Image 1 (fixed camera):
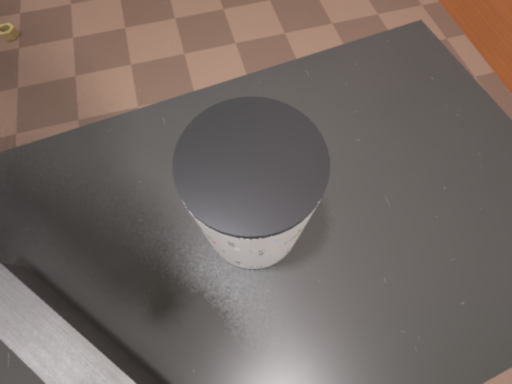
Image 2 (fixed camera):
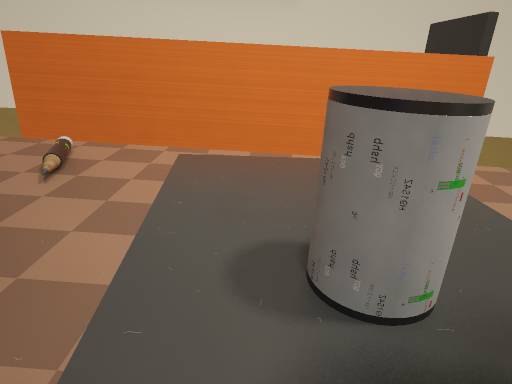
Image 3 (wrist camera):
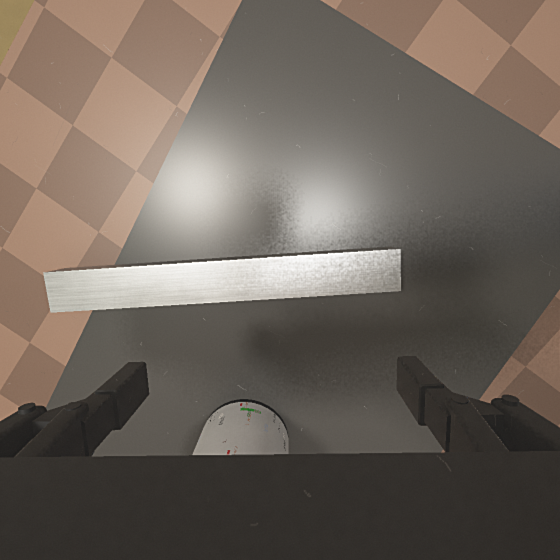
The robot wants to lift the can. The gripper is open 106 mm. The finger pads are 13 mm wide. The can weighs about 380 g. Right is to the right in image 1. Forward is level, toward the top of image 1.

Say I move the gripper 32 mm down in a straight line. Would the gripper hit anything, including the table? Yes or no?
No
